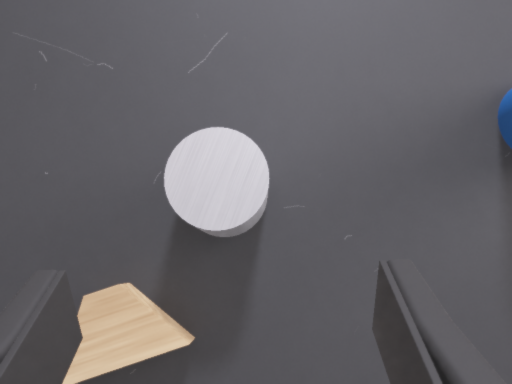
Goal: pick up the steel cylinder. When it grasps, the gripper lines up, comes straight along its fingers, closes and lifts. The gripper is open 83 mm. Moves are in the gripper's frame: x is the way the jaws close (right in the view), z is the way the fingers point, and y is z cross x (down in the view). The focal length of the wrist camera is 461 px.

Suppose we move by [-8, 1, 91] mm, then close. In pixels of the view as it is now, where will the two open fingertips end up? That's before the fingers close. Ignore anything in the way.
[126, 175] and [309, 169]

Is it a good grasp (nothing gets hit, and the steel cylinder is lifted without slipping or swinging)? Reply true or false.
true

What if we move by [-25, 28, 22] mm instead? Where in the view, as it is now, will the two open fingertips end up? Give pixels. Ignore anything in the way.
[41, 329] and [280, 321]

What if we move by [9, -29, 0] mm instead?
[88, 211] and [421, 201]
